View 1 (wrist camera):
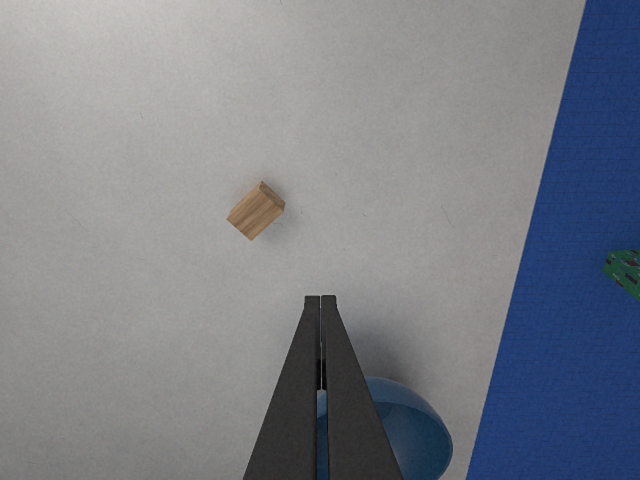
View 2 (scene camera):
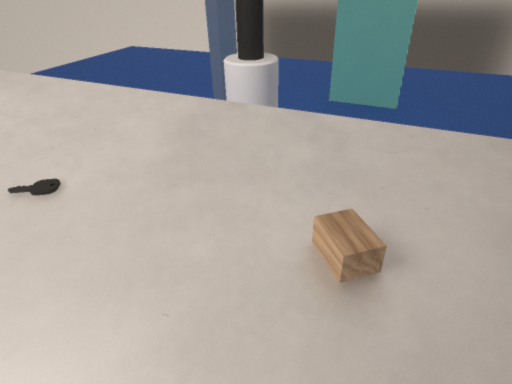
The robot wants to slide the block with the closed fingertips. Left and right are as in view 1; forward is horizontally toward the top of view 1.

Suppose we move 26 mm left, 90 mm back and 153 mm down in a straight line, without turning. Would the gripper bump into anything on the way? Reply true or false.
false
